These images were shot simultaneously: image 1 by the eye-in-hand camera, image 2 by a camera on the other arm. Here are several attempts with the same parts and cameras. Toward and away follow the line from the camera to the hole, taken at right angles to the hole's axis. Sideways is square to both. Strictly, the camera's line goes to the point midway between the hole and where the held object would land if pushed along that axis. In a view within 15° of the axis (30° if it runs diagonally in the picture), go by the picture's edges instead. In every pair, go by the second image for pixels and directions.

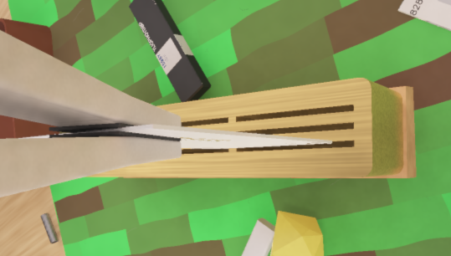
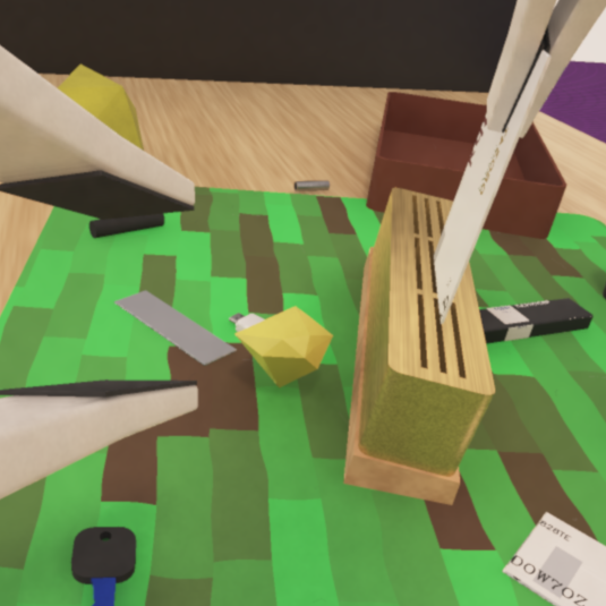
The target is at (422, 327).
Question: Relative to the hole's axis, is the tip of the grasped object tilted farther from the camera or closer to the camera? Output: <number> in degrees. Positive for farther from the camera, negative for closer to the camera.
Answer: 0
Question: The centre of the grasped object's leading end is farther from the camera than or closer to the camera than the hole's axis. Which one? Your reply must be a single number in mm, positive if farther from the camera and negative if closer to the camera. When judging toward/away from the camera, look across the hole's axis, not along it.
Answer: 0.0
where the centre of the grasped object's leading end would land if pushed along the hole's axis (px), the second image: (422, 327)
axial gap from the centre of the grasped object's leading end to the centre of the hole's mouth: 18.3 mm

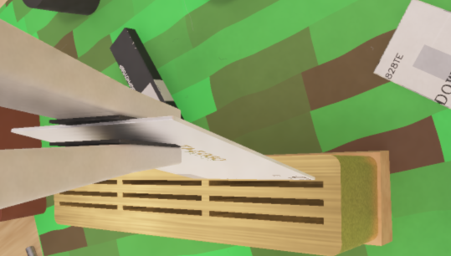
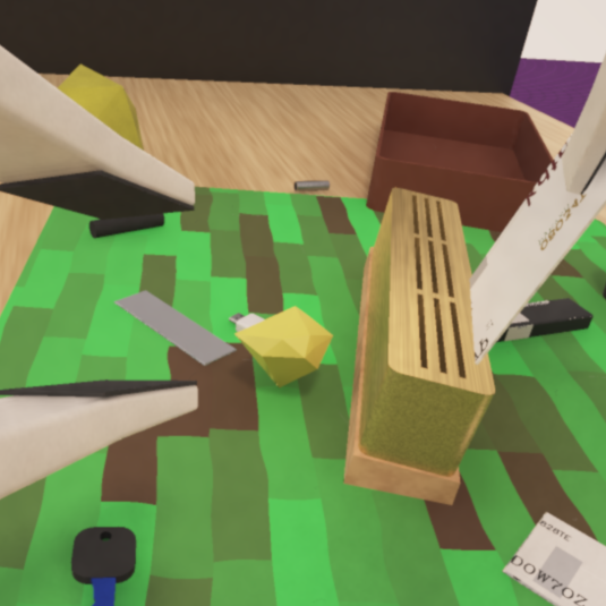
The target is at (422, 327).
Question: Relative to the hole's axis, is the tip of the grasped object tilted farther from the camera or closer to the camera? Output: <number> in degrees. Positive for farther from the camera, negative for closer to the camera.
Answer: 4
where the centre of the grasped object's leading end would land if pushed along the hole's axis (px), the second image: (464, 339)
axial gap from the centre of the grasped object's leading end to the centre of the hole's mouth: 9.5 mm

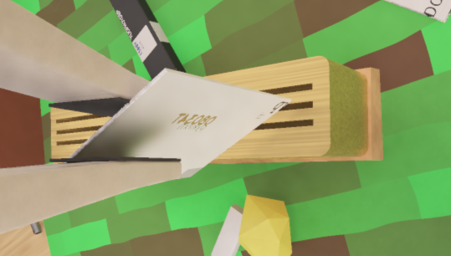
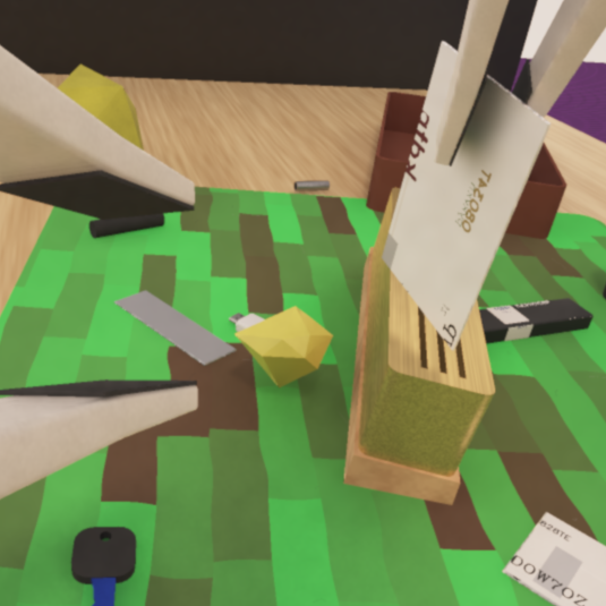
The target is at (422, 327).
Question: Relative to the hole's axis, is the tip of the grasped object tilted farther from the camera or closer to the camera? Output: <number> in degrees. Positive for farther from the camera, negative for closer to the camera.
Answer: 12
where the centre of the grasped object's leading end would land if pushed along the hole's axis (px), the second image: (407, 323)
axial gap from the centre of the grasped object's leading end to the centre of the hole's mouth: 10.1 mm

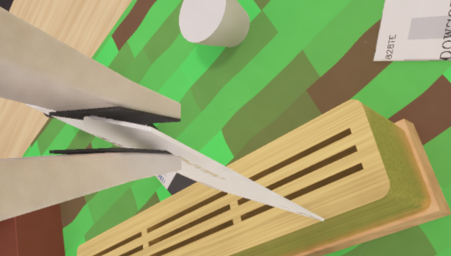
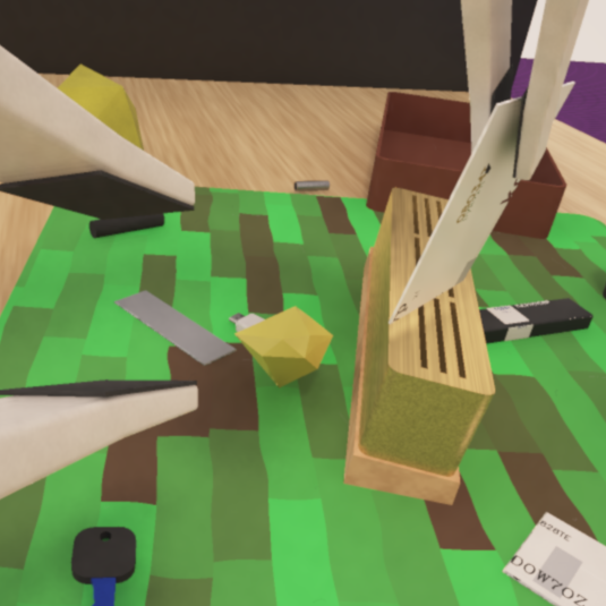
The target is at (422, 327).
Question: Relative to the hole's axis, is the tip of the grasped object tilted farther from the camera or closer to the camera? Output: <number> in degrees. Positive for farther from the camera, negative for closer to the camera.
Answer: 7
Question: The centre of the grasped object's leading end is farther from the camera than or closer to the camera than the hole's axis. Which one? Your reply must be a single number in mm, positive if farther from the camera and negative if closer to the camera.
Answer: 11.9
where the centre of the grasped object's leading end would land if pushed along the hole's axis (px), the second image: (423, 313)
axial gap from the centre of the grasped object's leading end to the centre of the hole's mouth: 5.8 mm

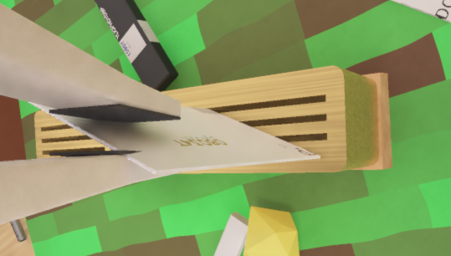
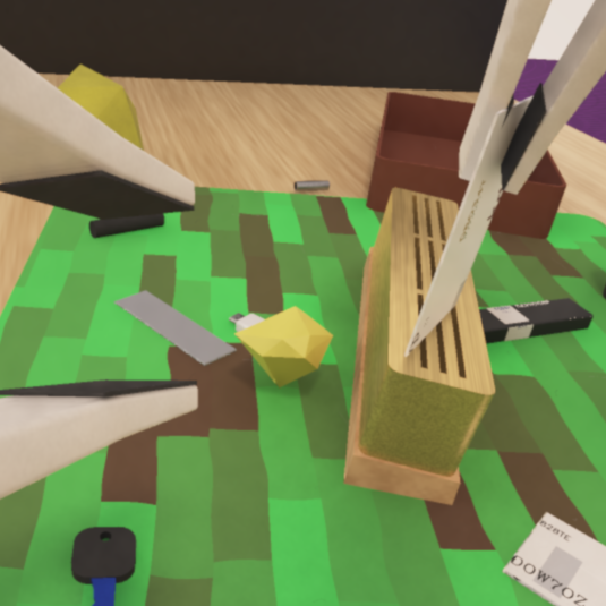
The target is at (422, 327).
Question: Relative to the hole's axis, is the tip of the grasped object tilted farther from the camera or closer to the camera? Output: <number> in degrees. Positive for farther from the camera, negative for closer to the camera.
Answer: 0
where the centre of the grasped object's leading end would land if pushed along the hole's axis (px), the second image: (430, 331)
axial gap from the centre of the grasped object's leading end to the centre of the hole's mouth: 1.2 mm

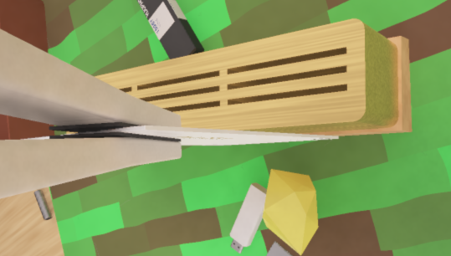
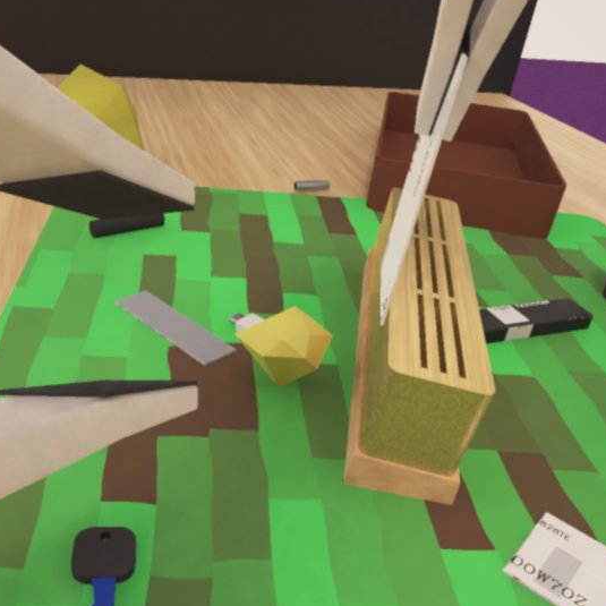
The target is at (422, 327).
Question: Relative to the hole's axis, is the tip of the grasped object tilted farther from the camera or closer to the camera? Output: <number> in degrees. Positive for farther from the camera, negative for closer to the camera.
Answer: -2
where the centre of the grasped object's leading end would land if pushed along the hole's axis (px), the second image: (372, 319)
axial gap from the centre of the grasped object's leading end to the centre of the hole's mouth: 12.3 mm
